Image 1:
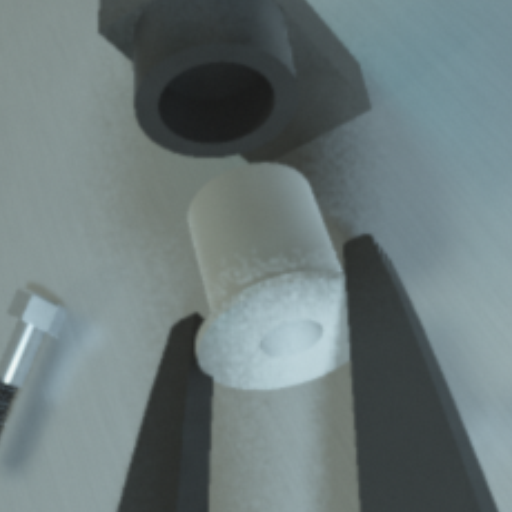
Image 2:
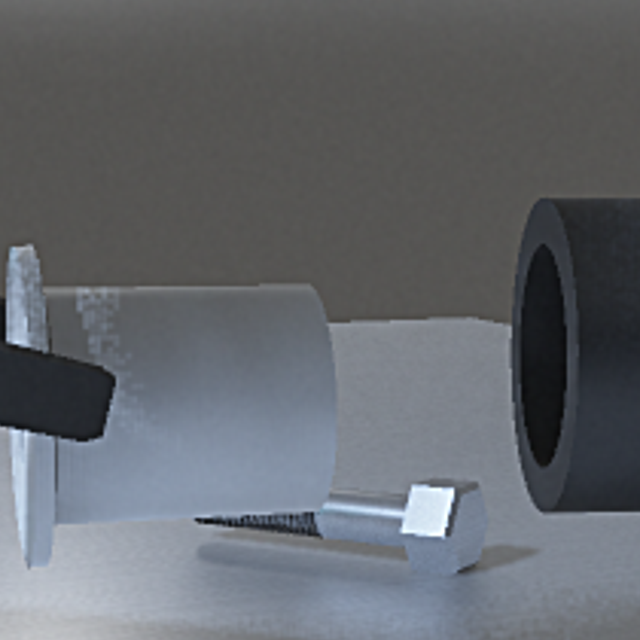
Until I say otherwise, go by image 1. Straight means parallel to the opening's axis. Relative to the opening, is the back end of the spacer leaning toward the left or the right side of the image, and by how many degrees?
Toward the right side, 7 degrees

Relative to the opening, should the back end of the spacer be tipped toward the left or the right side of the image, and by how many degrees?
Toward the left side, 7 degrees

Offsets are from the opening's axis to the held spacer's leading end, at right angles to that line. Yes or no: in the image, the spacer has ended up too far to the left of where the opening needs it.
No

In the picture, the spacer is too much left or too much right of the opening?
Too much right

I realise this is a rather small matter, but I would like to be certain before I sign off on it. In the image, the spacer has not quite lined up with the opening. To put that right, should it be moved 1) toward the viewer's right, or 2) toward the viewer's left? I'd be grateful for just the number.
2

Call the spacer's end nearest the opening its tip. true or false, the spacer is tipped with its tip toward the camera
false

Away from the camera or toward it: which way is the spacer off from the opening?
away
